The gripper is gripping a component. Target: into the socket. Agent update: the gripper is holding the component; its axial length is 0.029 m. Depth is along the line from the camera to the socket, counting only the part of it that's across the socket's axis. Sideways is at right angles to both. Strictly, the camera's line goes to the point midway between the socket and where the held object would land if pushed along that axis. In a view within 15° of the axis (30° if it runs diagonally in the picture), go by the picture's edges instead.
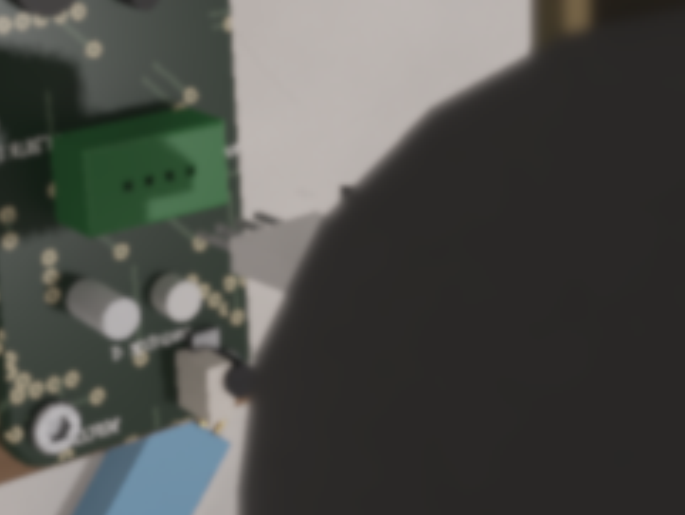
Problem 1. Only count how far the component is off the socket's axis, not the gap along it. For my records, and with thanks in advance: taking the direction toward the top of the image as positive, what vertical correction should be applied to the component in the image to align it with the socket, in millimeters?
+1 mm
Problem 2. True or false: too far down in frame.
True
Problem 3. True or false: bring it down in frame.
False
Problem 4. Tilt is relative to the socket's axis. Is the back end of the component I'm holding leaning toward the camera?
No.
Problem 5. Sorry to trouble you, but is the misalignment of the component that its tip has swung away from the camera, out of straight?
No
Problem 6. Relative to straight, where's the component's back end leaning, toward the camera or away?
It's leaning away from the camera.
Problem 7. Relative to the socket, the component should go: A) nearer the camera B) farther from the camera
A
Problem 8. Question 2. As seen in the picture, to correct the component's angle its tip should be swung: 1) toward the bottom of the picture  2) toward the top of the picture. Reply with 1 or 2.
2
